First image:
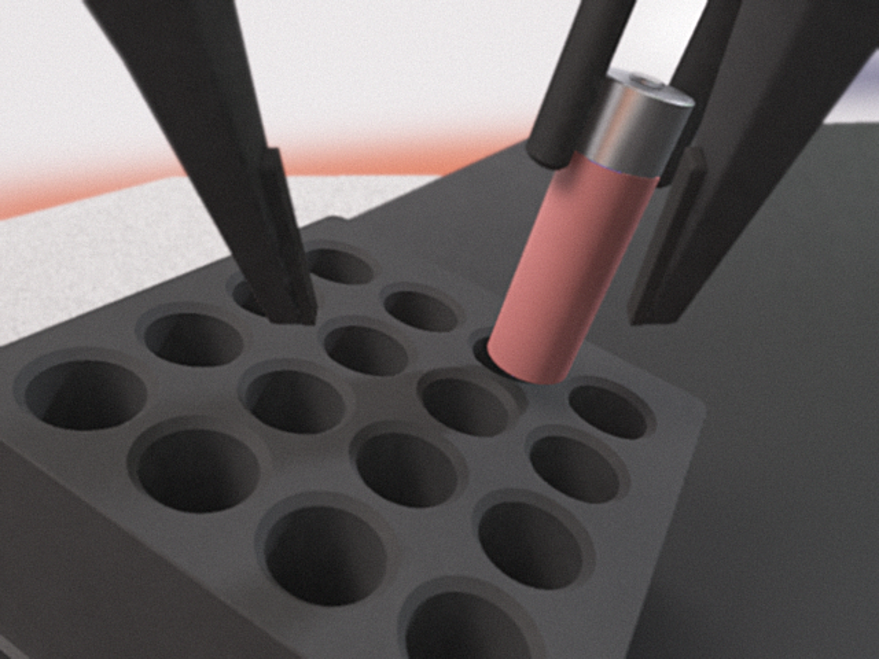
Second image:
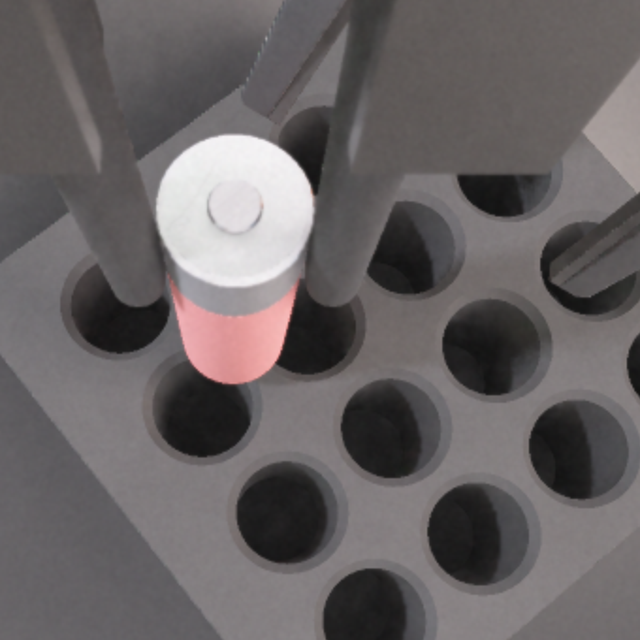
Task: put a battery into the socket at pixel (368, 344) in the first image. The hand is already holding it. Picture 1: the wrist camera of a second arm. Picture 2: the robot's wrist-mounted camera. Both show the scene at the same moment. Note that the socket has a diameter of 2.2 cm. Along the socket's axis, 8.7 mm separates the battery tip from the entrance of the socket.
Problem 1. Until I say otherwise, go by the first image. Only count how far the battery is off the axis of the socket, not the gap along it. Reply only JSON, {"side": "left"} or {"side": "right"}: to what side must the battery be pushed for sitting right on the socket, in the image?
{"side": "left"}
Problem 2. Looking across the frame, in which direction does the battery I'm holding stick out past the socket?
To the right.
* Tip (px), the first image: [527, 359]
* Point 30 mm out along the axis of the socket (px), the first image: [398, 239]
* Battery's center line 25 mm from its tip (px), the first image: [563, 273]
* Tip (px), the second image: [233, 334]
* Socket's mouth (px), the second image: [392, 426]
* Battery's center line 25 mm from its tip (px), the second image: [233, 302]
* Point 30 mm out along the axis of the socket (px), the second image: [422, 404]
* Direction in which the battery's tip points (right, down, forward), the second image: [-0.02, 0.15, 0.99]
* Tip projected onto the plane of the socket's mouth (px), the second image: [233, 344]
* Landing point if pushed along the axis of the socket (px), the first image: [515, 386]
